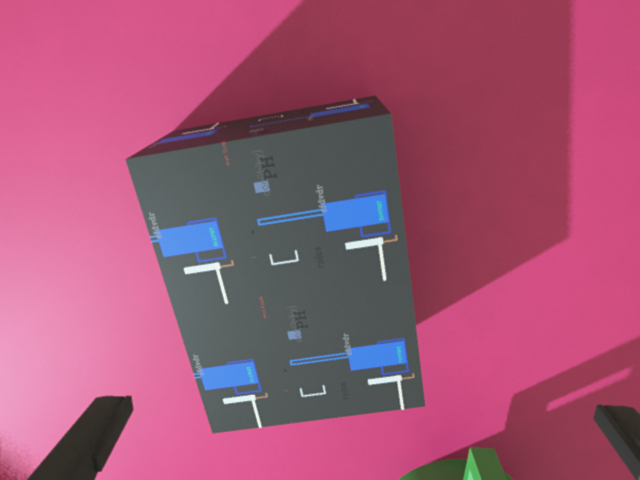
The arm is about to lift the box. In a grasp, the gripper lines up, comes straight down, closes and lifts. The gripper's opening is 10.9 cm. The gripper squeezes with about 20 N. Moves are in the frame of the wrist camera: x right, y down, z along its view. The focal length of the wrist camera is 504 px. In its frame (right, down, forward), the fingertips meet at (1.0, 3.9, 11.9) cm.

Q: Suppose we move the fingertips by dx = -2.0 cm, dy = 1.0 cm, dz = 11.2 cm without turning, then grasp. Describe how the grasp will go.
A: It's held firmly, and lifts cleanly.
